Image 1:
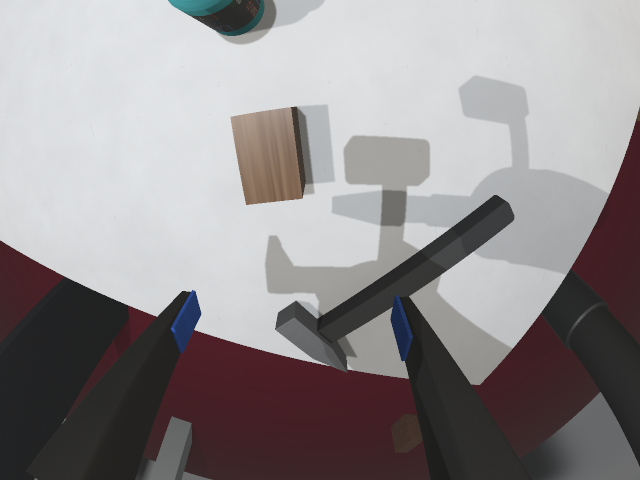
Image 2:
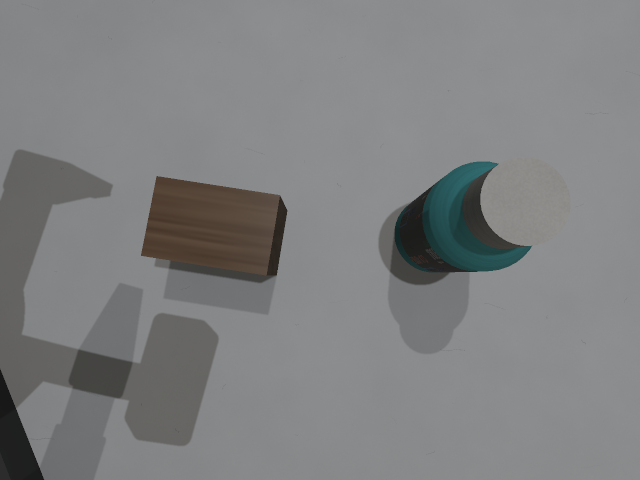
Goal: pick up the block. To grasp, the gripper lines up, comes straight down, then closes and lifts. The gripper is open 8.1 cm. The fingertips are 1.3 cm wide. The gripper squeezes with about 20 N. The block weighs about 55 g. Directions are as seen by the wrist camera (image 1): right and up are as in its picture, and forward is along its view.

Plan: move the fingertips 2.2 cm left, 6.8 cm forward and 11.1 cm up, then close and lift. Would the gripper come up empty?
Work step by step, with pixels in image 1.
Open fingertips: (214, 118) and (332, 115)
Their height above the table: 1.7 cm
Way in: clear.
The fingers overlap it by 2.6 cm from their tips.
Width at the pads: 3.7 cm
Once gripped, the pads press on it head-on.
Weight: about 55 g
Center of mass: (272, 152), 2.6 cm horizontally from the middle of where it's gripped
The pads can hold that.
Answer: No

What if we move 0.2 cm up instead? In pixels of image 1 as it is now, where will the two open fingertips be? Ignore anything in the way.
(198, 297) and (392, 302)

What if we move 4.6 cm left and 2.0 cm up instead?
(114, 252) and (278, 258)

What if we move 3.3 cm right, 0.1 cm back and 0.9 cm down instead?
(274, 326) and (463, 322)

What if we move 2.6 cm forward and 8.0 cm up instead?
(221, 138) and (378, 138)

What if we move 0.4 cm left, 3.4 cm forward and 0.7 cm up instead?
(216, 275) and (369, 279)

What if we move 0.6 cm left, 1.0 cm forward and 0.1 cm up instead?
(194, 294) and (372, 299)

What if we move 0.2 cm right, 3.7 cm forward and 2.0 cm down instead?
(229, 323) and (377, 326)
